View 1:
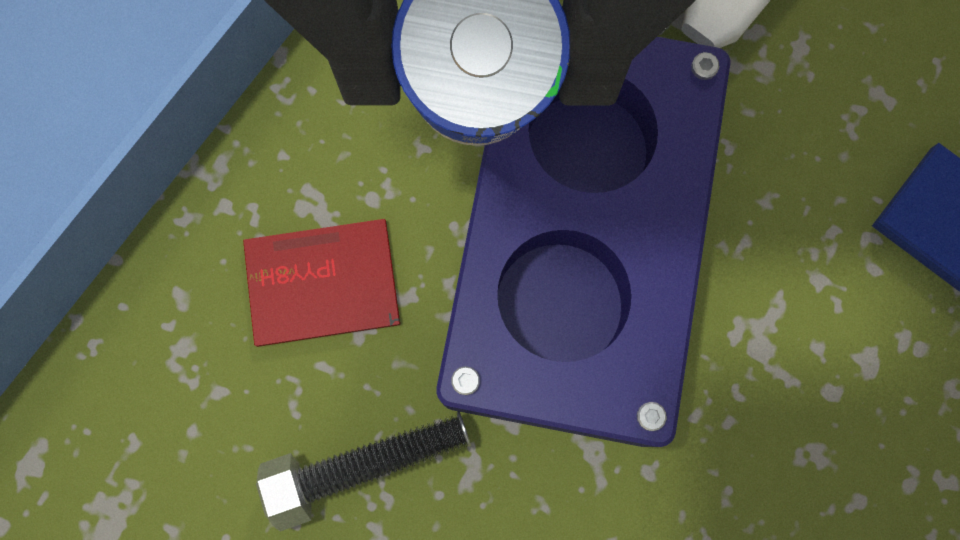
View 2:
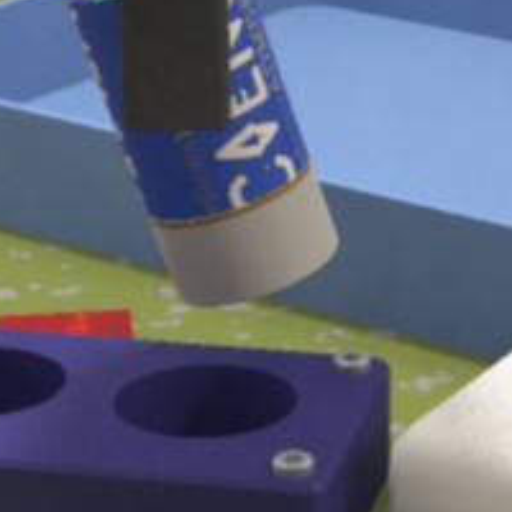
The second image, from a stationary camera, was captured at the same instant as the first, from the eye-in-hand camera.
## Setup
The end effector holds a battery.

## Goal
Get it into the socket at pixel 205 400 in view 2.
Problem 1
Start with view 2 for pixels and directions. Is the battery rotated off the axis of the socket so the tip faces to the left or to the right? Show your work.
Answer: Tip at [258, 268]
20 mm back along its center line: [215, 150]
If it were straight, that would be at [255, 143]
The difference has a component of 39.8 px to the left
At about 6.67 px/mm, that's 39.8 / 6.67 = 6.0 mm
Its tail end leans asin(6.0 / 20) = 17° that way, so its tip points to the right
Answer: right
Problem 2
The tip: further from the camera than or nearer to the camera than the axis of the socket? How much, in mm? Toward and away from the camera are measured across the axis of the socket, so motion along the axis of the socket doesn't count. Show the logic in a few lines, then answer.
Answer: View 2: tip at [258, 268], socket at [205, 400]
View 1: tip at [476, 79], socket at [593, 130]
Let g be the gap along the axis, d the offset away from view 2's camera, and s the offset to the right in view 2
s ≈ 8.5 mm
In view 2 it looks 19.9 mm out along the axis: 0.92 g + 0.4 d = 19.9
In view 1 it looks -25.3 mm across the axis (right is positive): -0.91 d - 0.41 s = -25.3
Solving: g = 11.2 mm, d = 24.0 mm
Answer: 24.0 mm further
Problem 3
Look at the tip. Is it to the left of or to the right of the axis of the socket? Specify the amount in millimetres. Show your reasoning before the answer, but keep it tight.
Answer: Tip at [258, 268], socket at [205, 400]
Gap along the axis ≈ 11.3 mm
Pushed straight in, it lands at [260, 337]
Its miss has a component of 56.4 px to the right
Scale that way ≈ 6.63 px/mm
Offset = 56.4 / 6.63 = 8.5 mm
Answer: 8.5 mm right
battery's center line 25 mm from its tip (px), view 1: [478, 65]
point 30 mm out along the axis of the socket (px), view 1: [613, 72]
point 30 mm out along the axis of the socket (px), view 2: [198, 206]
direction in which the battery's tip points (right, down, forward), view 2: [0.30, 0.85, 0.42]
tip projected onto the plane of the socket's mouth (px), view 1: [476, 100]
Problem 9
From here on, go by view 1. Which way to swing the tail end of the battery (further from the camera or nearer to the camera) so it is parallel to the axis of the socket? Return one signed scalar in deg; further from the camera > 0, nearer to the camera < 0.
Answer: 17
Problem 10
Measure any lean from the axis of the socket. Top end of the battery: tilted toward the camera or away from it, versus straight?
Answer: Toward
